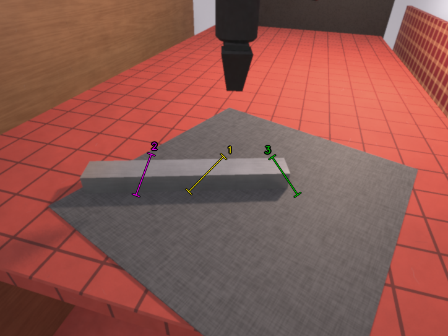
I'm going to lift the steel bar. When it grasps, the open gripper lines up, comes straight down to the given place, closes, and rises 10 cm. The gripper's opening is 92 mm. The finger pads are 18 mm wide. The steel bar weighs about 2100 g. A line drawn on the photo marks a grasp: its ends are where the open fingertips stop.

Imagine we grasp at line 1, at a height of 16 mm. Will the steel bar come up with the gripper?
No
